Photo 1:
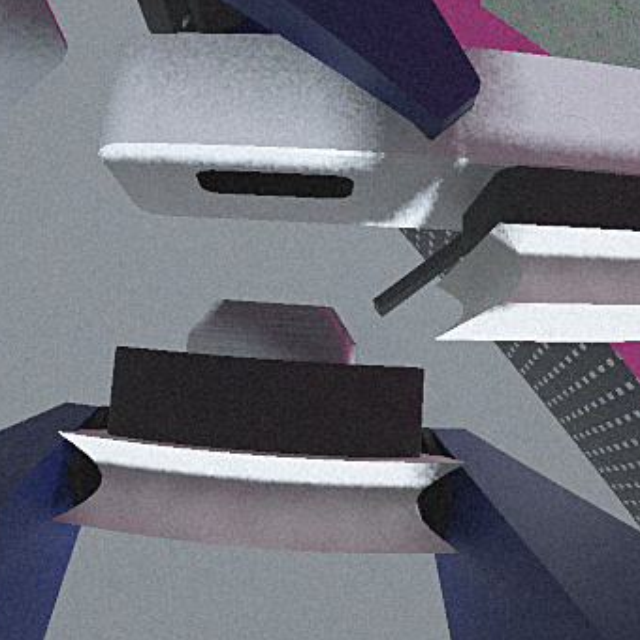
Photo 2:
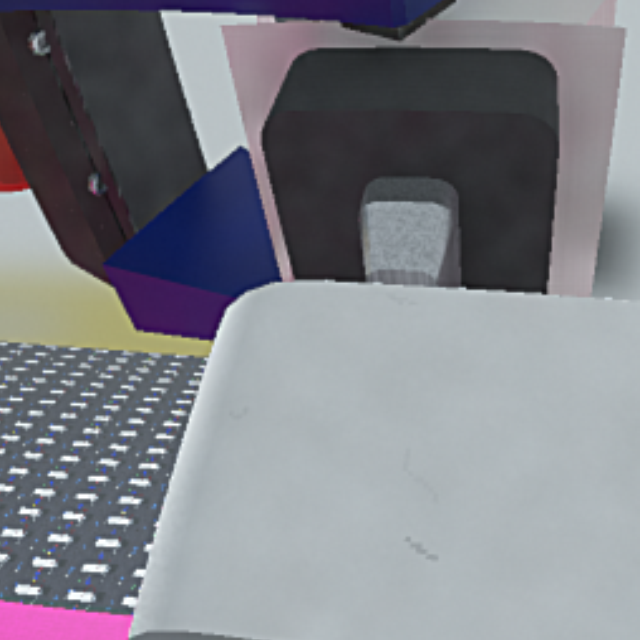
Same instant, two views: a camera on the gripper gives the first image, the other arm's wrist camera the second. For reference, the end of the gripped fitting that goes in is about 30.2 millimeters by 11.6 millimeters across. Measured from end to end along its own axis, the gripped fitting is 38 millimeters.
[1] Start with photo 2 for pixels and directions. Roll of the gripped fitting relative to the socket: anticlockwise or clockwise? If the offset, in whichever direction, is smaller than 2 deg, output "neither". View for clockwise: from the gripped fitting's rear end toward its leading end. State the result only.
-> neither
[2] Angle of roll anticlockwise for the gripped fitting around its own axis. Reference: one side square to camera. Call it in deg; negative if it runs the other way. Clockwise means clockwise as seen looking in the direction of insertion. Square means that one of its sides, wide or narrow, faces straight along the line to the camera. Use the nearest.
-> -9.9
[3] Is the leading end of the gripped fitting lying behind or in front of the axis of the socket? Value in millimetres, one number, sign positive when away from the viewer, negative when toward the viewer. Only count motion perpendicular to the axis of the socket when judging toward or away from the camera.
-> +2.8
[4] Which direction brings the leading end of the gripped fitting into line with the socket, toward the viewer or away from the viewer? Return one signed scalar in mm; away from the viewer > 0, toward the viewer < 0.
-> -2.8
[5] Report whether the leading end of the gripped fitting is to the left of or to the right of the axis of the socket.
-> left
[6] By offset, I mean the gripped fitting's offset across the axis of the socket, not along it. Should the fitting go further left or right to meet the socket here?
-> right
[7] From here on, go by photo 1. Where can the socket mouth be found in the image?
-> (275, 184)
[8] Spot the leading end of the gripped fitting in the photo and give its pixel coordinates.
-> (275, 306)
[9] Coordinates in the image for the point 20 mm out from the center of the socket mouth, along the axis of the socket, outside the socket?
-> (268, 279)
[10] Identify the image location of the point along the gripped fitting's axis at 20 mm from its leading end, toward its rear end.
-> (267, 416)
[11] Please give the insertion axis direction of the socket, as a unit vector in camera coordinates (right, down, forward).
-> [0.06, -0.96, 0.29]
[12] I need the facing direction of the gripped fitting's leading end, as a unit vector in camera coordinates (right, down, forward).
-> [0.07, -0.95, 0.29]
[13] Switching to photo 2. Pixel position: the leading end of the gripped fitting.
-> (406, 329)
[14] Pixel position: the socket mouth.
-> (449, 521)
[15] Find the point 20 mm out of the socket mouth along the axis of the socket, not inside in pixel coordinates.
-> (465, 366)
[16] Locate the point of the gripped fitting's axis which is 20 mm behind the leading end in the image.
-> (424, 220)
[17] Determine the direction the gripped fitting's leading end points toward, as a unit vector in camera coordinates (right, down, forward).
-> [-0.05, 0.80, -0.60]
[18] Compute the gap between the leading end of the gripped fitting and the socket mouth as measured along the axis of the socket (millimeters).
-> 26.7
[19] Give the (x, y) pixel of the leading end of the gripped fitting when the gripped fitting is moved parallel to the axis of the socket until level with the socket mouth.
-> (376, 523)
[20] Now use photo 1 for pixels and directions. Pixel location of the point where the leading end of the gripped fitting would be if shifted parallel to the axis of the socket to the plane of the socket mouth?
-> (283, 171)
